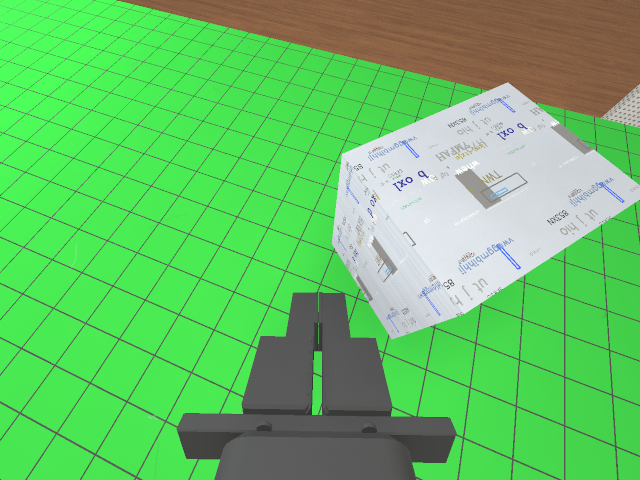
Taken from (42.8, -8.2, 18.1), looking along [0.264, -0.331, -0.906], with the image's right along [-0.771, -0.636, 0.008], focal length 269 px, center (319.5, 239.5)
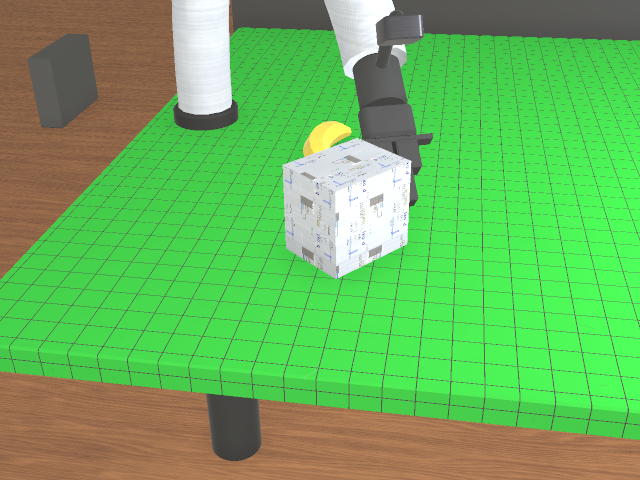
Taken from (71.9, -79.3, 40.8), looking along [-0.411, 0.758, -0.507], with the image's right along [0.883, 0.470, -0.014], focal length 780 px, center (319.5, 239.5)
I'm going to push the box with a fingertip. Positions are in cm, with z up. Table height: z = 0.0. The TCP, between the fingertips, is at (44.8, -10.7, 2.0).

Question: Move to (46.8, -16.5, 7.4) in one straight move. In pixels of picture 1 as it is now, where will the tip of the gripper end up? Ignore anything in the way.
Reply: (360, 168)

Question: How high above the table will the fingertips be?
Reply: 7.4 cm

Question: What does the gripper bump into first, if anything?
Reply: The box

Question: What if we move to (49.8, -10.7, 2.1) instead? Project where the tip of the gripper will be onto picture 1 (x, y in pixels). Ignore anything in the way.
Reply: (258, 254)

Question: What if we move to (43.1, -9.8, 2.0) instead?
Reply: (331, 336)
